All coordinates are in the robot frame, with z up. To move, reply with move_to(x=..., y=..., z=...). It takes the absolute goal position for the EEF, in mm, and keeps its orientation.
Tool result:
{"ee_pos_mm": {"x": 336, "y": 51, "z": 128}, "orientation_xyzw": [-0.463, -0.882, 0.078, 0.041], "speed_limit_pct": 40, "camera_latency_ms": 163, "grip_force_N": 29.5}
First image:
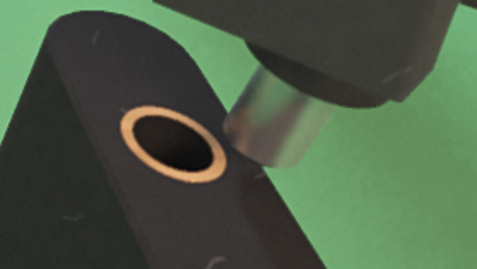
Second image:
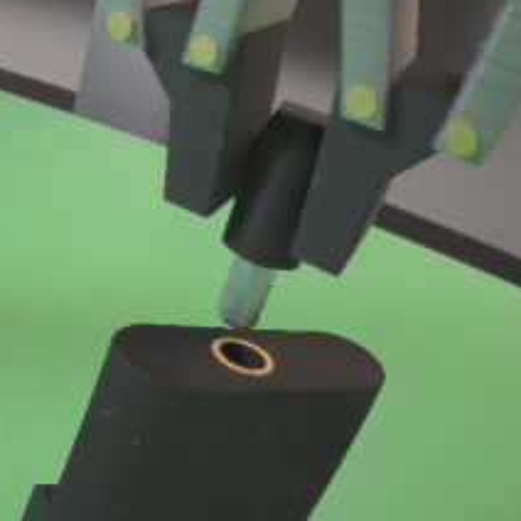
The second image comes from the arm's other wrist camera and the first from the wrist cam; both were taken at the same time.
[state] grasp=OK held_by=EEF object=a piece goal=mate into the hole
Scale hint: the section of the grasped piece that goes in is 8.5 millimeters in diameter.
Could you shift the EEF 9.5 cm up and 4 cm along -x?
move_to(x=296, y=51, z=223)

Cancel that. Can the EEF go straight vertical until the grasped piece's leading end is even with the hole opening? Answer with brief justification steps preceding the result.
Now at {"x": 336, "y": 51, "z": 128}
Move by {"x": 0, "y": 0, "z": -2}
x: 336 + 0 = 336
y: 51 + 0 = 51
z: 128 - 2 = 126
Answer: move_to(x=336, y=51, z=126)

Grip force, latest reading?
29.5 N
